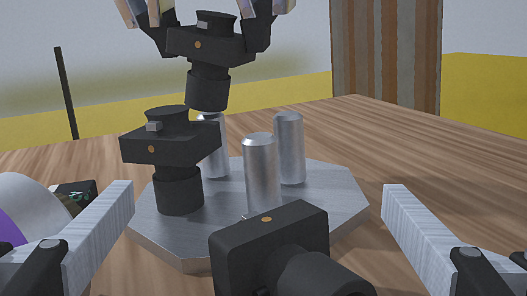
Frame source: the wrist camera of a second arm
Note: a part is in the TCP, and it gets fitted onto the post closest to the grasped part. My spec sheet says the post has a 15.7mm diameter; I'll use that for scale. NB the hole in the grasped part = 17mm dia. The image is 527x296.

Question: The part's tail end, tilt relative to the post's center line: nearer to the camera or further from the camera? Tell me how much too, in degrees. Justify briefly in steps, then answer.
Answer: If it were straight, the part would be seen about 78° from end-on
It's seen about 71° from end-on
Its tail end leans 78 - 71 = 7° nearer to the camera, so its leading end points further from the camera
So: nearer, 7 degrees
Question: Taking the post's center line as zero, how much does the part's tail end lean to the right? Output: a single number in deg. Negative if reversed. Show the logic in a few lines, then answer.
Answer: Leading end at (205, 105)
30 mm back along its center line: (212, 51)
If it were straight, that would be at (199, 50)
The difference has a component of 12.8 px to the right
At about 1.89 px/mm, that's 12.8 / 1.89 = 6.8 mm
Its tail end leans asin(6.8 / 30) = 13° that way, so its leading end points to the left
So: 13
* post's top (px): (209, 112)
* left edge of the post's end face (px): (199, 113)
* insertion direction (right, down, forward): [0.09, 0.96, 0.26]
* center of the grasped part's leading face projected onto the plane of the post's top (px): (206, 113)
